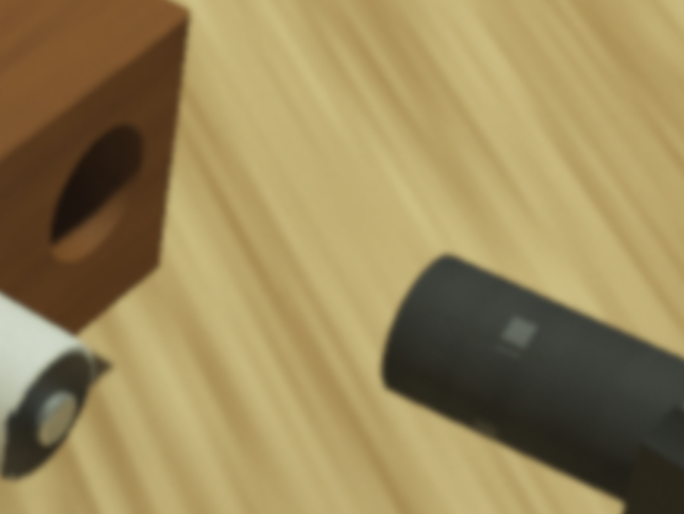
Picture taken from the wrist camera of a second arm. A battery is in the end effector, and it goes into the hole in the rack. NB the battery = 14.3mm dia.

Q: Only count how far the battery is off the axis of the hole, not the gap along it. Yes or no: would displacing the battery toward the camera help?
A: Yes
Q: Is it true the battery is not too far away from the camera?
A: No
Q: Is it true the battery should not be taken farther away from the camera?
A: Yes
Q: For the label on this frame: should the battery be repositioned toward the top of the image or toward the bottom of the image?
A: Bottom
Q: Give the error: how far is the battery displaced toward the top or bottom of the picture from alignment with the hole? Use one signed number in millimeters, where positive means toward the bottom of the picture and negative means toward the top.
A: -4 mm
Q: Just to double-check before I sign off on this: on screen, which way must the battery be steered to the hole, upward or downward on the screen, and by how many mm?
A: Downward, 4 mm
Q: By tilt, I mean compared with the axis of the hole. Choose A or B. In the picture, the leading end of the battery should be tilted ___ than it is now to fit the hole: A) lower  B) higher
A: B
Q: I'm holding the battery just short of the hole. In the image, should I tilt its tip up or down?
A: Up
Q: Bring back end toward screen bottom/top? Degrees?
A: Toward screen bottom, 4°
